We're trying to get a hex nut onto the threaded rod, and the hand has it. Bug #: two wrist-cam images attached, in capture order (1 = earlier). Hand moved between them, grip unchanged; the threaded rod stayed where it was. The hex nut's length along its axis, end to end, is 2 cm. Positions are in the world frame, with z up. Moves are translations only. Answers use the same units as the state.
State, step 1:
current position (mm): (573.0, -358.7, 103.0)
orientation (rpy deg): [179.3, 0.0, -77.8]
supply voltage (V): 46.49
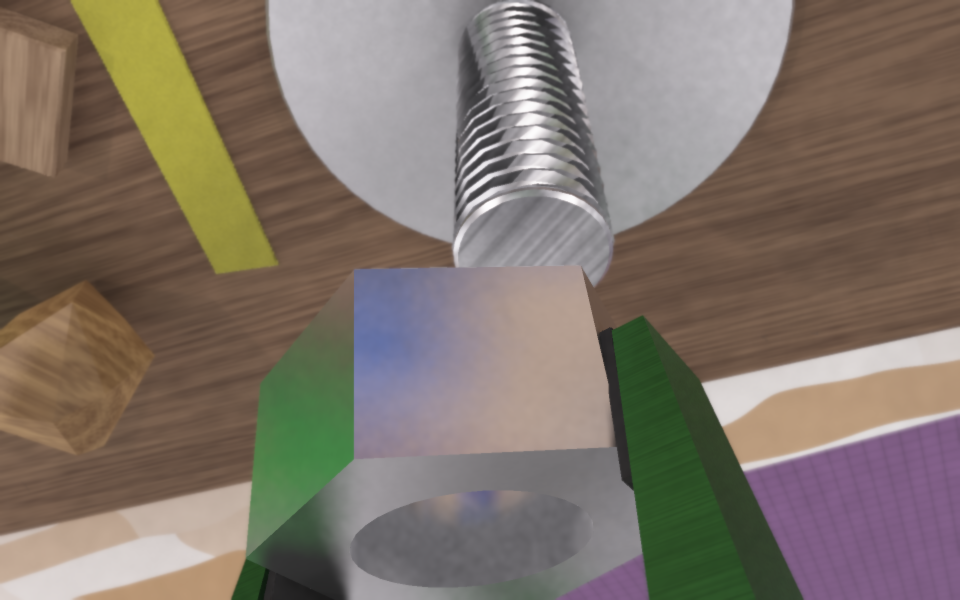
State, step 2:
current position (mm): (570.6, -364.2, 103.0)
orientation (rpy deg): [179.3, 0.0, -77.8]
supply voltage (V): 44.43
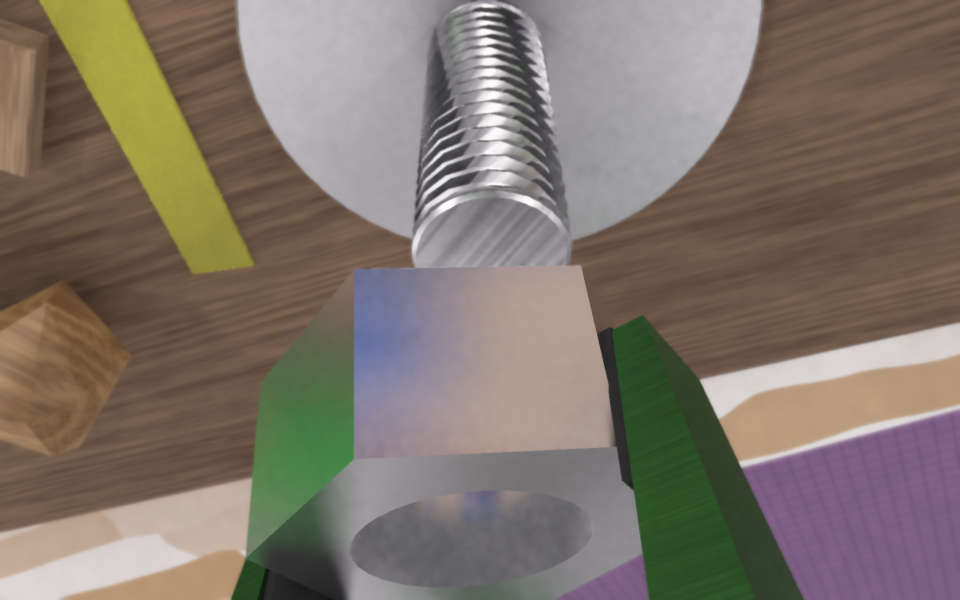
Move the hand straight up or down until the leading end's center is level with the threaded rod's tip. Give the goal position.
(570.6, -364.2, 76.6)
